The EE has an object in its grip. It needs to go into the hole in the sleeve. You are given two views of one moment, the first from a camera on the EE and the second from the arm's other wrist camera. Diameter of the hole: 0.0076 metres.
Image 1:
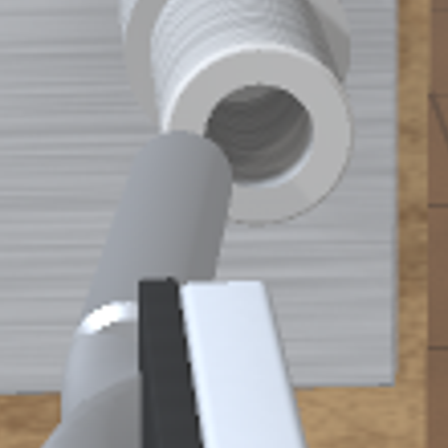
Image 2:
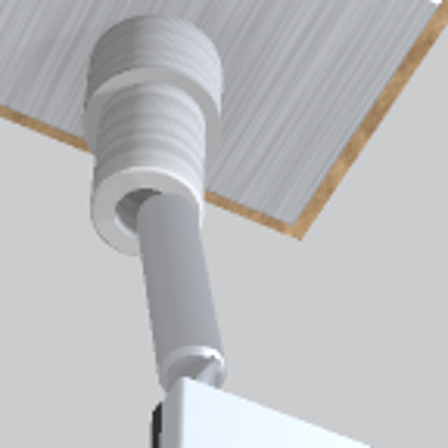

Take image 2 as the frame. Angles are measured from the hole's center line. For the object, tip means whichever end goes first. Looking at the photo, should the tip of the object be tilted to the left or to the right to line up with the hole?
To the right.

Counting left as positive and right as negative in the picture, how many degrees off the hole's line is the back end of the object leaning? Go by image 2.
-6°

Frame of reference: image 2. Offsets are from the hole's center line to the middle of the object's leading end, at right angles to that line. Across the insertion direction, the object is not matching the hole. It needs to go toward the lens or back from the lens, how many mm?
Back from the lens, 5.2 mm.

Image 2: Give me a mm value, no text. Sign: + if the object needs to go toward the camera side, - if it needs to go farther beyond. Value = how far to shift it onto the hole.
-5.2

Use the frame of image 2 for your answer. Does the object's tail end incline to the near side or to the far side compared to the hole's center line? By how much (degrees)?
Near side, 6 degrees

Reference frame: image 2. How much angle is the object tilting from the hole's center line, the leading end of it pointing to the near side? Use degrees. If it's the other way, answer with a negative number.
-6

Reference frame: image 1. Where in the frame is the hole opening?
(259, 136)

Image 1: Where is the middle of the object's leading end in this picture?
(182, 177)

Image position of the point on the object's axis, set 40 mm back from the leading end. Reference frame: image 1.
(112, 434)

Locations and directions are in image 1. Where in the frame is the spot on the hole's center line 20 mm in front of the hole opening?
(288, 253)

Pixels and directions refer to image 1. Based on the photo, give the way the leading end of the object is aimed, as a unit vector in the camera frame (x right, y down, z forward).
[0.15, -0.15, 0.98]

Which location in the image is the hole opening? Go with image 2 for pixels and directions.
(146, 214)

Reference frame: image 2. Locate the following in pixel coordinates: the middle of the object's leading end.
(165, 216)

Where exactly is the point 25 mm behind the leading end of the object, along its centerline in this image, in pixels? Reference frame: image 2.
(186, 339)

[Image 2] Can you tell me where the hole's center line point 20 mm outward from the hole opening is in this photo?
(139, 322)

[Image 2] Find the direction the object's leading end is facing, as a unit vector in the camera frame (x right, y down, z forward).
[-0.11, -0.56, 0.82]

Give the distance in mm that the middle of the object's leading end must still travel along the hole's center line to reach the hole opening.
7.2 mm

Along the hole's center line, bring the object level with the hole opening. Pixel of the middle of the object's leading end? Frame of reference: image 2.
(167, 179)

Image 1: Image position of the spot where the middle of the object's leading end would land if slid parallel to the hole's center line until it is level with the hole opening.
(176, 138)
